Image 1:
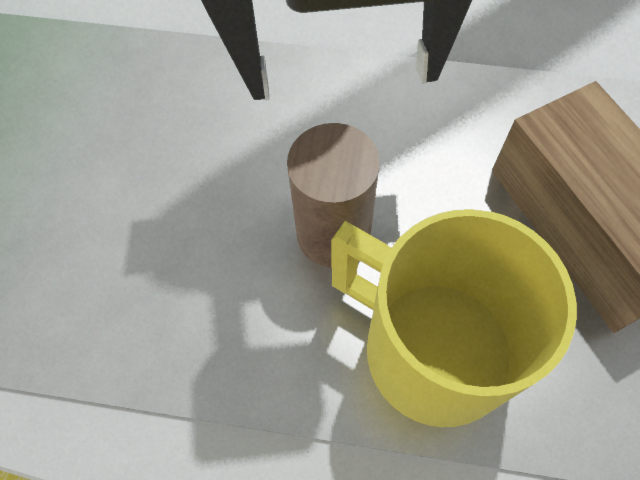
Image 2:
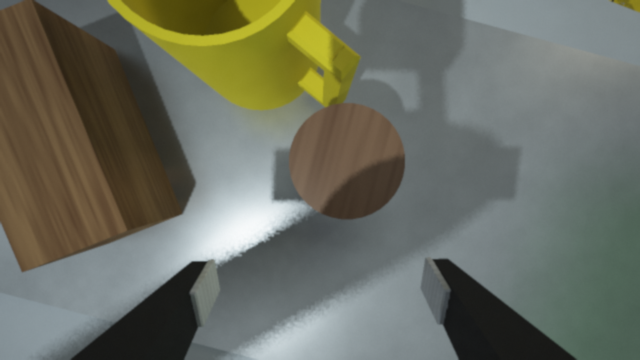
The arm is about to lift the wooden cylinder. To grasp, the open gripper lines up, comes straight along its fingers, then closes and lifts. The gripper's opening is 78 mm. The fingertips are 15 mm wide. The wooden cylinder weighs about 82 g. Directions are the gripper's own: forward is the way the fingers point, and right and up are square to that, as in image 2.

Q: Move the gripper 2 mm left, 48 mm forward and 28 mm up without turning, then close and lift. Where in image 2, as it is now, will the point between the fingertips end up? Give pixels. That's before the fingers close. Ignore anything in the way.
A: (315, 165)

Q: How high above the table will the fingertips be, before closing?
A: 53 mm

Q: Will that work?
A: Yes.

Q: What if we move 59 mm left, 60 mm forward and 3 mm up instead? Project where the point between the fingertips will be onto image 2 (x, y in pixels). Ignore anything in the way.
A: (217, 200)

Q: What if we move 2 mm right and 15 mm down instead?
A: (324, 304)
